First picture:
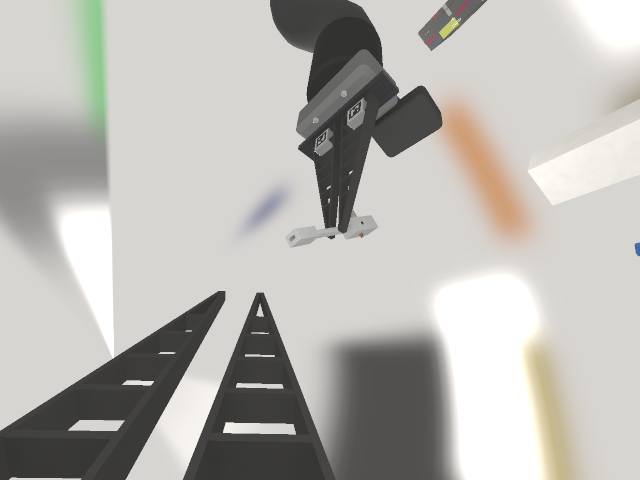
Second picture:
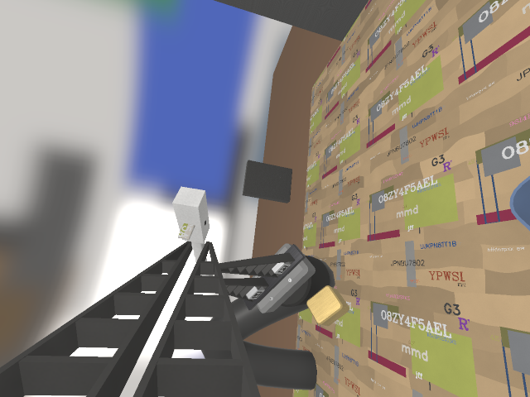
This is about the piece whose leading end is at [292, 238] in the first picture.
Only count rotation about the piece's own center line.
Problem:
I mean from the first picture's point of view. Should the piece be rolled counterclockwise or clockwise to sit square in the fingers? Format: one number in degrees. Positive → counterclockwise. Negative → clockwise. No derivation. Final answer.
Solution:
-9
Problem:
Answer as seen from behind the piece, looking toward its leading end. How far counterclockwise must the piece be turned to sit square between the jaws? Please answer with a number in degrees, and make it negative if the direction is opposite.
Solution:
9
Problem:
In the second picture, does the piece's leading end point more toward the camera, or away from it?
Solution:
Away
